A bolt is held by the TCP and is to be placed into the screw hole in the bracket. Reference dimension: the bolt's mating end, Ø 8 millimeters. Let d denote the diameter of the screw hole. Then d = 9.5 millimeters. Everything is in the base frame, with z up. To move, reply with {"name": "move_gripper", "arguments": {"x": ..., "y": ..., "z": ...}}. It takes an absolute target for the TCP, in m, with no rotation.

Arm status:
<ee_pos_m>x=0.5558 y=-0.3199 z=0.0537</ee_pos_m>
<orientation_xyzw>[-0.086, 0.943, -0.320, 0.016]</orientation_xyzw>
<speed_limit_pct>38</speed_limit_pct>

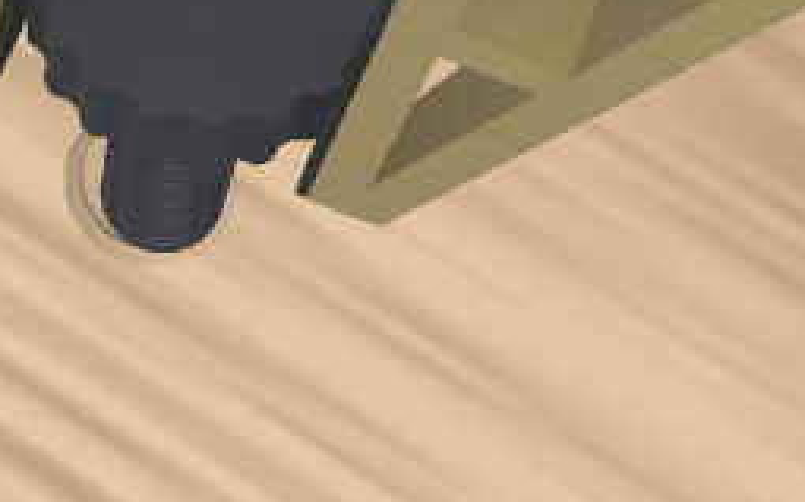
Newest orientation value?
[-0.086, 0.943, -0.320, 0.016]

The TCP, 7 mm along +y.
{"name": "move_gripper", "arguments": {"x": 0.5558, "y": -0.3129, "z": 0.0537}}
